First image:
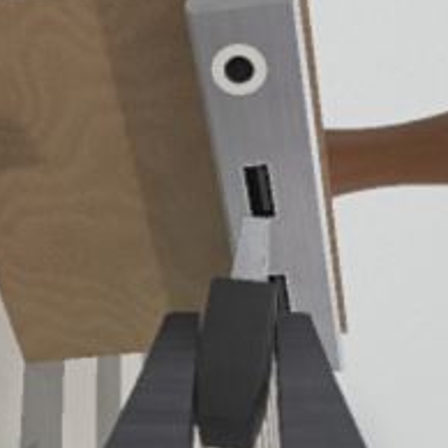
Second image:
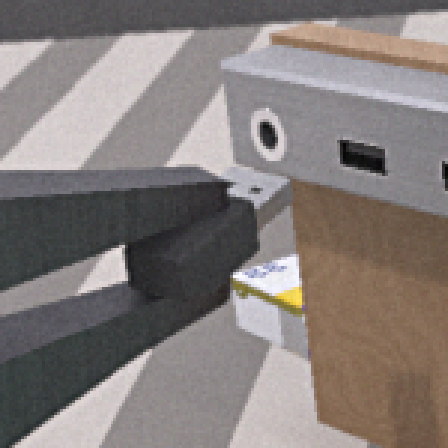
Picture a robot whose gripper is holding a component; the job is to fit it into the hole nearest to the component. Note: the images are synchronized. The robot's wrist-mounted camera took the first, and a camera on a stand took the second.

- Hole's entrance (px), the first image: [259, 192]
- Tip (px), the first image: [255, 238]
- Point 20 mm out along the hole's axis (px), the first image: [258, 258]
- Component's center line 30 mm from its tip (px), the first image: [226, 423]
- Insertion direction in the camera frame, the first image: [0.02, -0.39, 0.92]
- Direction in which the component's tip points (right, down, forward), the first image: [0.14, -0.64, 0.75]
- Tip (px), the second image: [262, 183]
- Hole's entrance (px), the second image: [362, 157]
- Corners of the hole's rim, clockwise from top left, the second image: [337, 138], [385, 148], [388, 176], [340, 165]
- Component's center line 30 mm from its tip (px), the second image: [158, 270]
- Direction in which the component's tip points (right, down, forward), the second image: [0.49, -0.52, 0.70]
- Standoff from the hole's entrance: 19.3 mm
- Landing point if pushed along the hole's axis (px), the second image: [349, 153]
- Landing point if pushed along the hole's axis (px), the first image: [257, 176]
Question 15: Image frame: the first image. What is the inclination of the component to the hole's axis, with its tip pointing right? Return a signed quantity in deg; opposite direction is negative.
+7
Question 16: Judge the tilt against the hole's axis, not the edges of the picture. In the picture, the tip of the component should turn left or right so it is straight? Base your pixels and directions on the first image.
left
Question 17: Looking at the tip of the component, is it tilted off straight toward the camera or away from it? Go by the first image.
Toward
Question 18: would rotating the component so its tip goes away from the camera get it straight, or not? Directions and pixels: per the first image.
yes
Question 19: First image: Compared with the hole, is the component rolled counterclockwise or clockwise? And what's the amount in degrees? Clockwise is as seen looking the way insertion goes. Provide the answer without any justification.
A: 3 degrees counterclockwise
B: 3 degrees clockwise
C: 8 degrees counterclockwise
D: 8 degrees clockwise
D
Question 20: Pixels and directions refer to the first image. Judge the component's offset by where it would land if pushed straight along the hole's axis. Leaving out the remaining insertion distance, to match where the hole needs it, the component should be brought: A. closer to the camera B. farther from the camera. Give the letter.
B
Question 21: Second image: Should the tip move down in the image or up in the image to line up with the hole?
Down
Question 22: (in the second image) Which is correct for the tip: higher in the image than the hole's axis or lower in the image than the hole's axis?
Higher
